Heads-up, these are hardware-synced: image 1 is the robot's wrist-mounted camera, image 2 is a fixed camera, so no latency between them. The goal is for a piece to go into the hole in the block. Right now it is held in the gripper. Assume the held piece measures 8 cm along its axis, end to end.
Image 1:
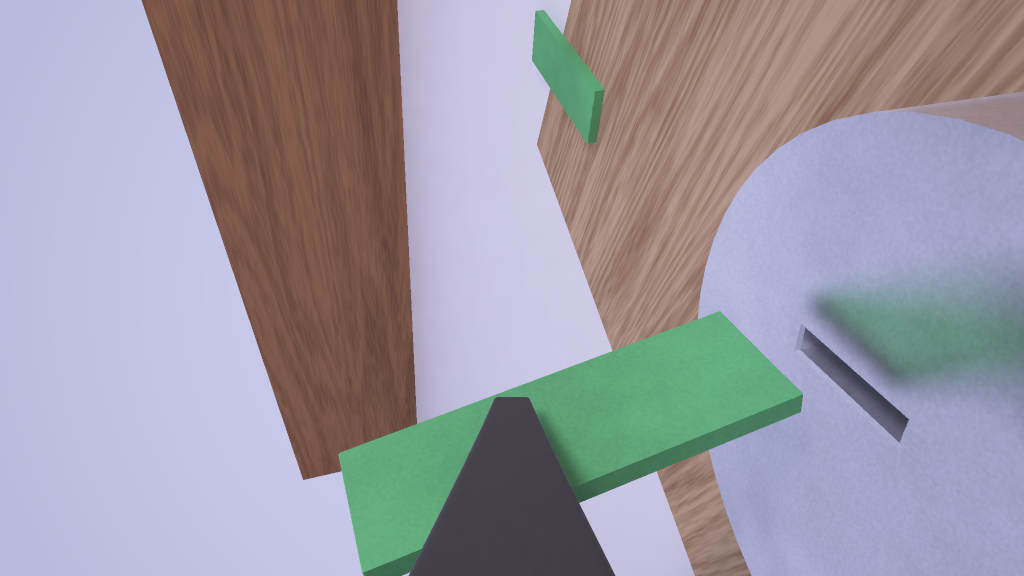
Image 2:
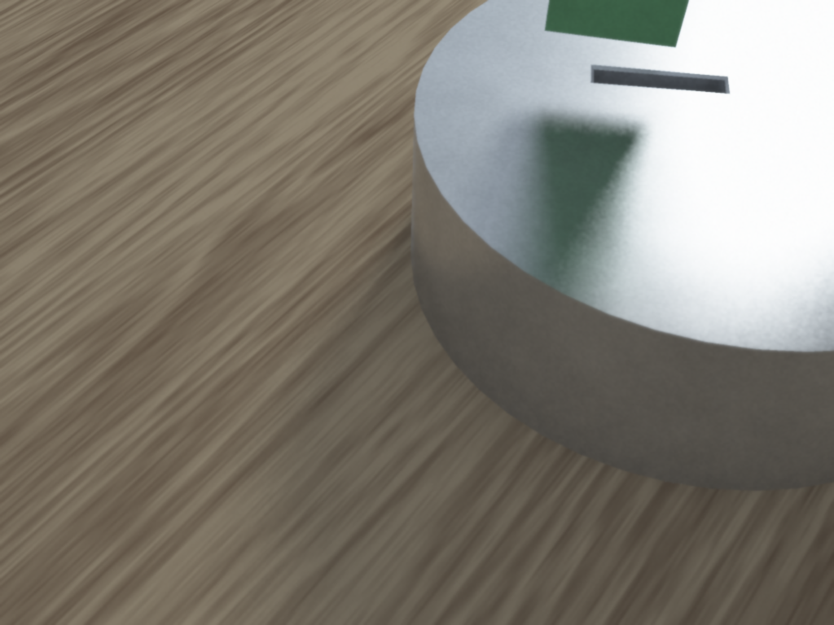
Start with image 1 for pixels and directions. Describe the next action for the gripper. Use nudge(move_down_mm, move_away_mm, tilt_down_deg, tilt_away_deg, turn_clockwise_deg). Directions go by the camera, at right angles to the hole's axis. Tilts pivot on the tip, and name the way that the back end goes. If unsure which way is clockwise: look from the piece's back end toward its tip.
nudge(7.8, -8.5, -8, -5, -2)
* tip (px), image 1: (758, 358)
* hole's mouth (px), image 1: (846, 381)
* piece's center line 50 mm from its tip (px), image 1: (514, 453)
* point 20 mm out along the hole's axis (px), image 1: (748, 405)
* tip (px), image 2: (610, 32)
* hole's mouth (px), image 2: (659, 79)
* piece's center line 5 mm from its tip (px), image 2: (614, 12)
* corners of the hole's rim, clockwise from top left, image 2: (594, 66), (725, 77), (727, 92), (594, 81)
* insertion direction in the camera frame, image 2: [-0.02, 0.70, 0.72]
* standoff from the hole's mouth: 10.4 mm
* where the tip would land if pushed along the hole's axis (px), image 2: (603, 76)
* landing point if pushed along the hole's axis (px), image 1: (805, 347)

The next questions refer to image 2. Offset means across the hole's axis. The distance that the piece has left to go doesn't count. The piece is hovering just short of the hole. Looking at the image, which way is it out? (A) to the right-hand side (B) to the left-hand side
B

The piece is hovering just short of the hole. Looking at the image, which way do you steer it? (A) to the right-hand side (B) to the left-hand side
A
